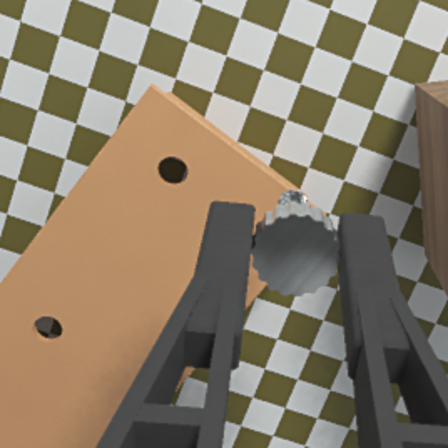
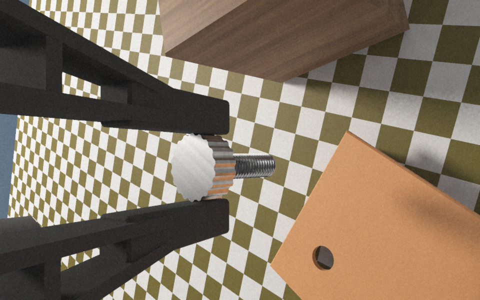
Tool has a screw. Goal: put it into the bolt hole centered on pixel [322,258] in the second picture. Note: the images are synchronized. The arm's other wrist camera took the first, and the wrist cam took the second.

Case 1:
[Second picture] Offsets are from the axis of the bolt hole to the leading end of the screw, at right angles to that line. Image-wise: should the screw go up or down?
Down
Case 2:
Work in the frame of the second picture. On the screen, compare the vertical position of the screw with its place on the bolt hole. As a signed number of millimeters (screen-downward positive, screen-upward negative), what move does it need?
+27.3 mm
